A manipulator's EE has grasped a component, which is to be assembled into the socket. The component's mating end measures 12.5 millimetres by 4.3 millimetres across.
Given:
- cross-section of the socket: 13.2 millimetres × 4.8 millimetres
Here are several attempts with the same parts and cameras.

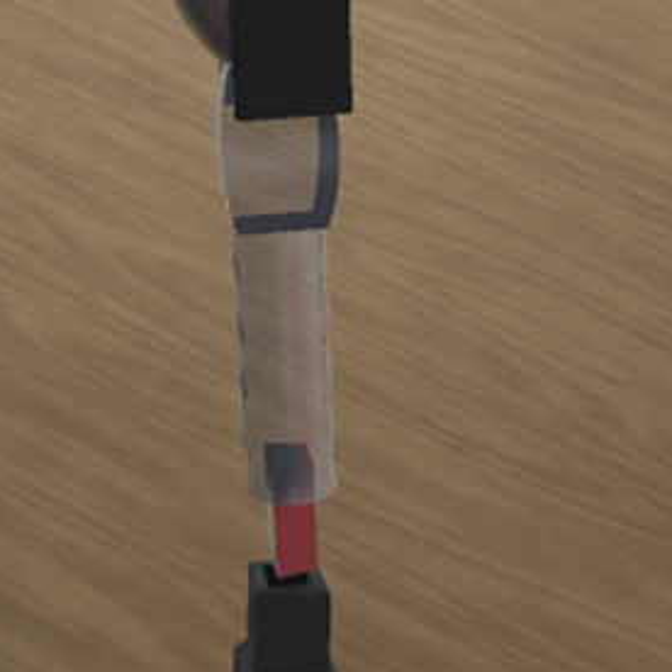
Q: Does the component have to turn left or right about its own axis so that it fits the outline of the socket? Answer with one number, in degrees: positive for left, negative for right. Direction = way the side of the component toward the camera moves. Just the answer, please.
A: 0
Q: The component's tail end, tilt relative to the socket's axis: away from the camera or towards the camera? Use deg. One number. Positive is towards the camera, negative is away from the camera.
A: 7
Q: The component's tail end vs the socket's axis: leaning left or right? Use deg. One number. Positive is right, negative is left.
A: -4
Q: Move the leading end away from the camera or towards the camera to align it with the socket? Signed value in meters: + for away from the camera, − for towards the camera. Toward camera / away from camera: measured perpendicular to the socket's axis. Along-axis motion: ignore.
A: 0.0037
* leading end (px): (293,558)
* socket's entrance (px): (288,575)

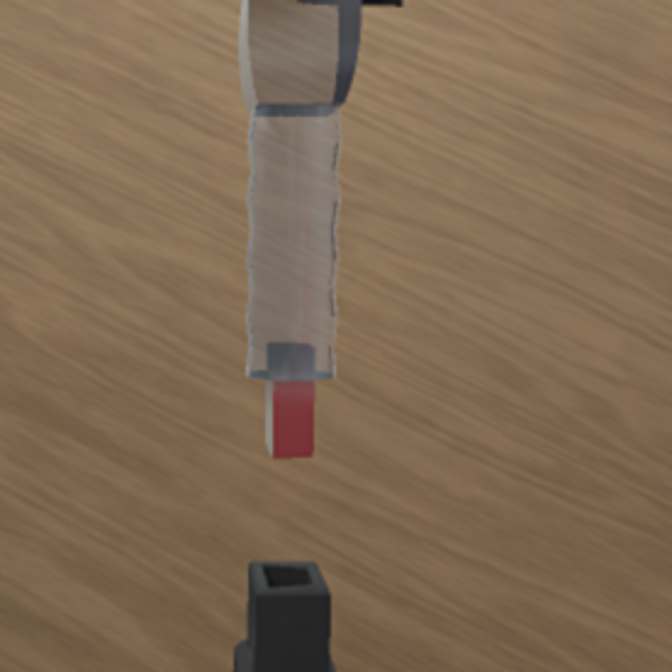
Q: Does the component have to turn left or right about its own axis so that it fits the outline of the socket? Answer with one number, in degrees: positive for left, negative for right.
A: 0
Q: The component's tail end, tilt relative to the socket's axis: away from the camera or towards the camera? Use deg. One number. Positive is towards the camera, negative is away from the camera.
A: 0
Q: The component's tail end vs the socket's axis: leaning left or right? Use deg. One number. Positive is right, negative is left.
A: 0
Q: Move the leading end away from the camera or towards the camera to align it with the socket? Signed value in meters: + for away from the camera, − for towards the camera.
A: -0.0002
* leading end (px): (289,452)
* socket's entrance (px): (288,575)

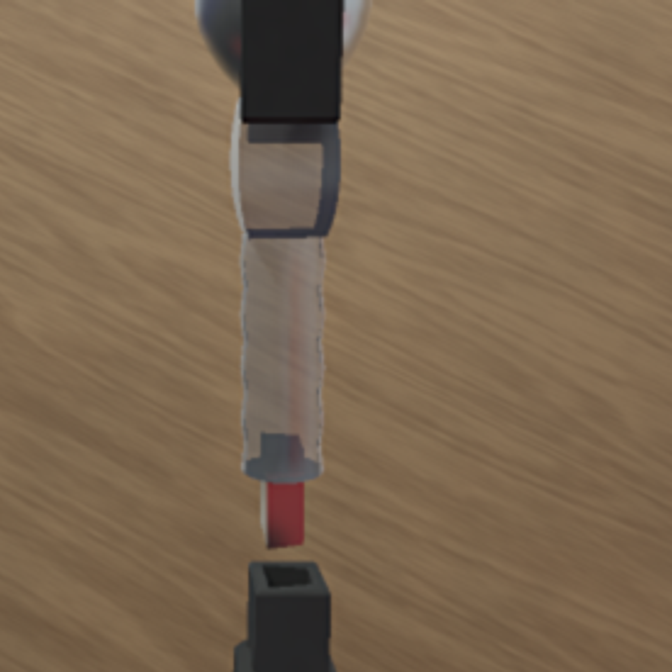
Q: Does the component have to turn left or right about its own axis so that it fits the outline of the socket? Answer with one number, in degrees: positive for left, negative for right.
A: 0
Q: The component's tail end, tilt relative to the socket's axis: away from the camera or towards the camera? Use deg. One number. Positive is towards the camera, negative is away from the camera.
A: 4
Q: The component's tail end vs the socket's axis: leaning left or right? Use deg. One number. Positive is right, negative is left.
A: -1
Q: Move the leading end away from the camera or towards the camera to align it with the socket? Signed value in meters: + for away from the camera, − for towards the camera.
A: -0.0153
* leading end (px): (282,536)
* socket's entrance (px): (288,575)

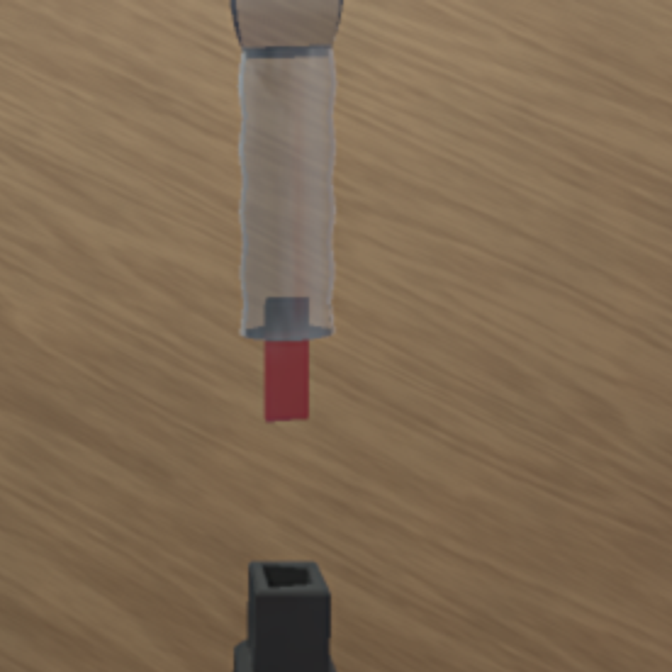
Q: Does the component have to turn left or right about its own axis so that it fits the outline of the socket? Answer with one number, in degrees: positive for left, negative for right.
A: -4
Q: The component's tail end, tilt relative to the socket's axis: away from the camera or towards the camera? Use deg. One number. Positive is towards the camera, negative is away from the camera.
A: 3
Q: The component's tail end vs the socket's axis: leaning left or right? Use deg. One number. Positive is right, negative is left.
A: -1
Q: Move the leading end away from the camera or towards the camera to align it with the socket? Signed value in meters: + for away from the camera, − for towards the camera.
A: 0.0057
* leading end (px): (287,413)
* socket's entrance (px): (288,575)

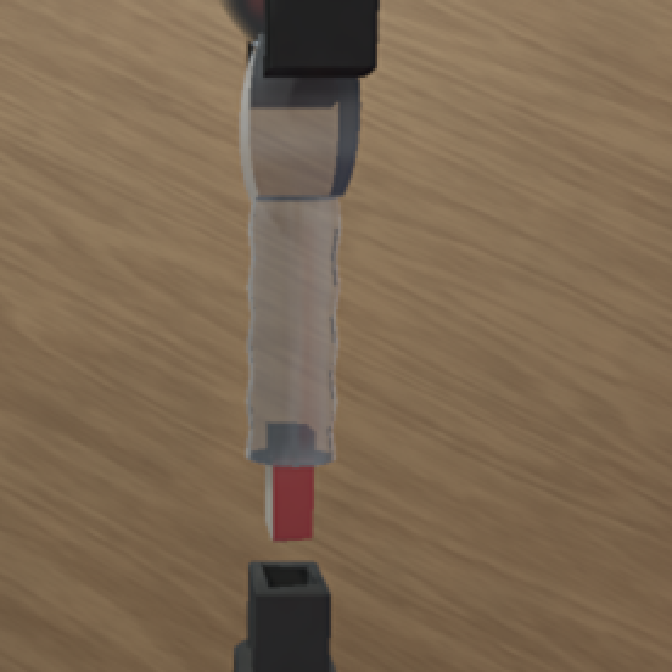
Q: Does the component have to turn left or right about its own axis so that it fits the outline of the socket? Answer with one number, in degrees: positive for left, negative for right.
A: 0
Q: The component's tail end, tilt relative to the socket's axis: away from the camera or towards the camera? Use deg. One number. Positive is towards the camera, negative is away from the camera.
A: 0
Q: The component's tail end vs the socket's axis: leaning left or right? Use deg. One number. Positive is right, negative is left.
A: 0
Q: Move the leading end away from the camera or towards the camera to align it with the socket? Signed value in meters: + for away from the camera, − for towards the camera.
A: 0.0000
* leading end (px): (288,532)
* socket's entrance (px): (288,575)

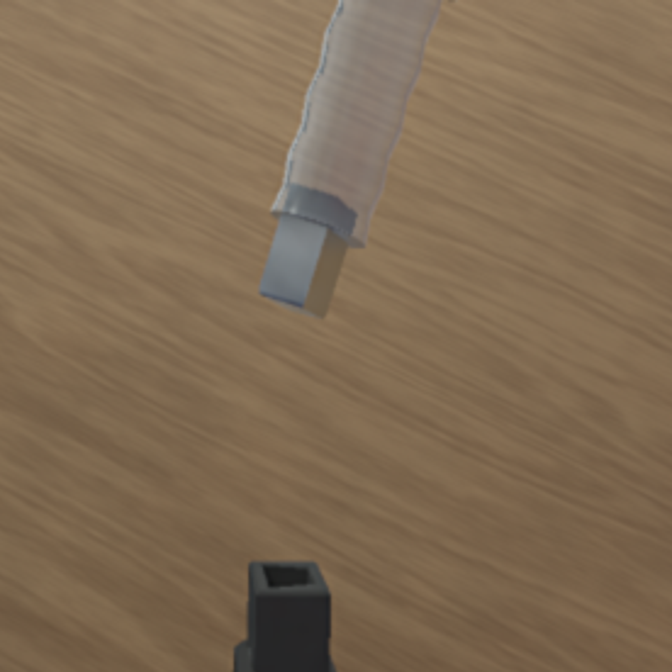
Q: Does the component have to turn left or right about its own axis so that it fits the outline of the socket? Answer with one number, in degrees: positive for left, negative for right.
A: -21
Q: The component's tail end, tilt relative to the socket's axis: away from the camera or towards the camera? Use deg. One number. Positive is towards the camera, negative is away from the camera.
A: -6
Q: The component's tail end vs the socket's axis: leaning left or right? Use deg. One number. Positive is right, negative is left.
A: 17
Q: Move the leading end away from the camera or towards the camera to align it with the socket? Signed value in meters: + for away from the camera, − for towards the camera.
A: 0.0027
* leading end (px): (294,308)
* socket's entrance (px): (288,575)

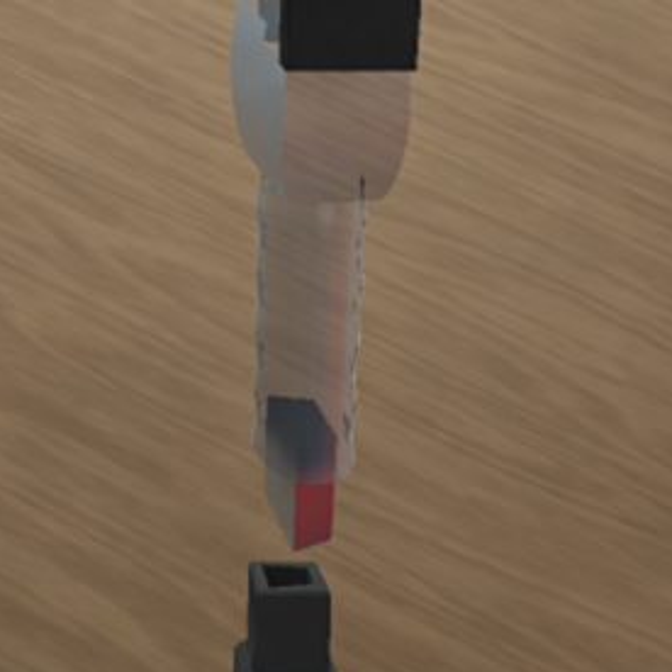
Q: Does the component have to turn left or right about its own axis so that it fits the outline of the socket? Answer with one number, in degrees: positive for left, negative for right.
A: 10
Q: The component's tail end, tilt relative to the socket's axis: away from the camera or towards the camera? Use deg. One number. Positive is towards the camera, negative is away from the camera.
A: 18
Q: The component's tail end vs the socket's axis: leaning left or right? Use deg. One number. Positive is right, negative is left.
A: 1
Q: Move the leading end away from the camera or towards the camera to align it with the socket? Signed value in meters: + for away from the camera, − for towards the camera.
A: 0.0111
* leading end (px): (299,522)
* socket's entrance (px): (288,575)

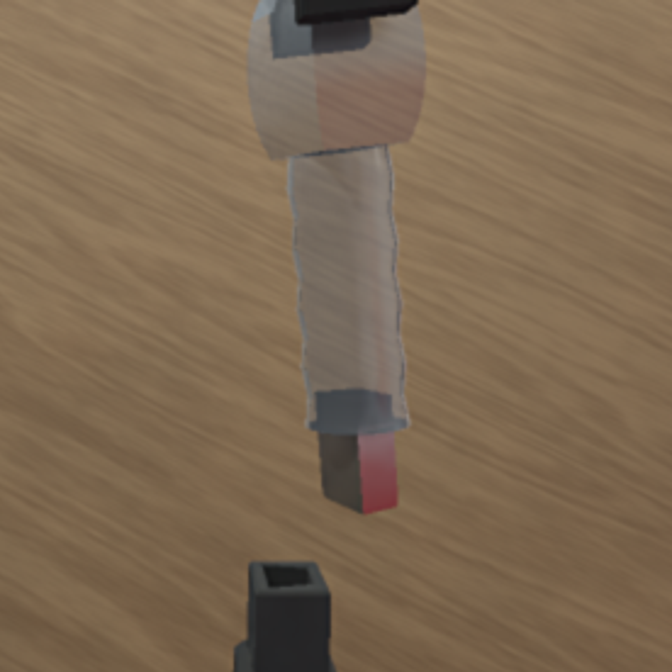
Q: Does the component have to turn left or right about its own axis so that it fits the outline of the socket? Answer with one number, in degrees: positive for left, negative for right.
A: 13
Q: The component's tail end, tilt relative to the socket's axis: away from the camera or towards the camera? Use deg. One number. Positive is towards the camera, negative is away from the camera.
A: 2
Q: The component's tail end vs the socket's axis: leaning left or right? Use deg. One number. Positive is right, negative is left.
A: -6
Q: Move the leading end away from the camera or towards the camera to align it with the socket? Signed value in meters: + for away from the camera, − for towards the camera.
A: 0.0069
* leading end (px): (362,503)
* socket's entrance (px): (288,575)
